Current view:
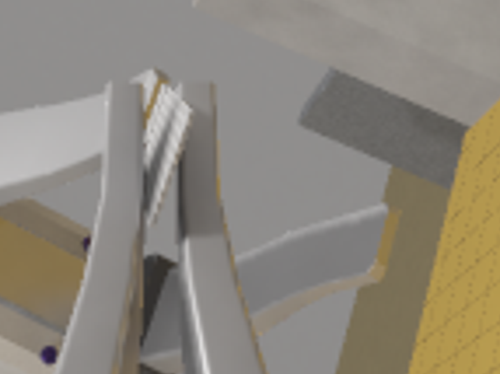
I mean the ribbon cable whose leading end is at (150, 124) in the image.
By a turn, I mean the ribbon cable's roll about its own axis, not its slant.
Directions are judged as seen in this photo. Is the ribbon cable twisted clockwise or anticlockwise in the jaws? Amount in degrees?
Clockwise, 20°

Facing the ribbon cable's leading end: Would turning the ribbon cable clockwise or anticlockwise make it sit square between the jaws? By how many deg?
Clockwise, 20°
